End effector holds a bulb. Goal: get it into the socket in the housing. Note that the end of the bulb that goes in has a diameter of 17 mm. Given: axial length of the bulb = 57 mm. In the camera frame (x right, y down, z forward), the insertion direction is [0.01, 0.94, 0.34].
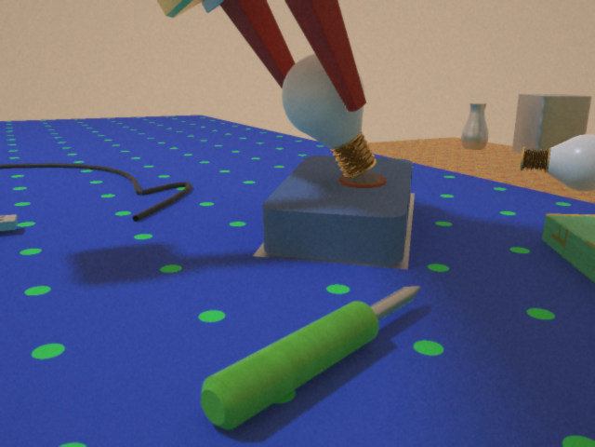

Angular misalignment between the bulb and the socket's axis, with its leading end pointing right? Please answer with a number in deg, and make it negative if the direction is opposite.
27

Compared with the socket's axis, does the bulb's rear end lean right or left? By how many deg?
27° left

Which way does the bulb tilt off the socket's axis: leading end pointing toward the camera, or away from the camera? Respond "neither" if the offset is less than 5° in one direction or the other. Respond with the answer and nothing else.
Away

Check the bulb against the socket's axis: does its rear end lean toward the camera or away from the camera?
Toward

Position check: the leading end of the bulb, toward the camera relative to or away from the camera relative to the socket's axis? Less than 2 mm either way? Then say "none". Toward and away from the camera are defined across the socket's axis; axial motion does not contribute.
none
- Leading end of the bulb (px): (360, 169)
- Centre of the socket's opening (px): (362, 178)
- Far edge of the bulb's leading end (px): (360, 163)
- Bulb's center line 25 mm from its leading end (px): (336, 122)
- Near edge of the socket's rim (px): (362, 183)
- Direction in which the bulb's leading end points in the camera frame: [0.48, 0.80, 0.37]
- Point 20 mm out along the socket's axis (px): (364, 136)
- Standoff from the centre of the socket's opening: 5 mm
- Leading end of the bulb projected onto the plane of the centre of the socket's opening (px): (360, 178)
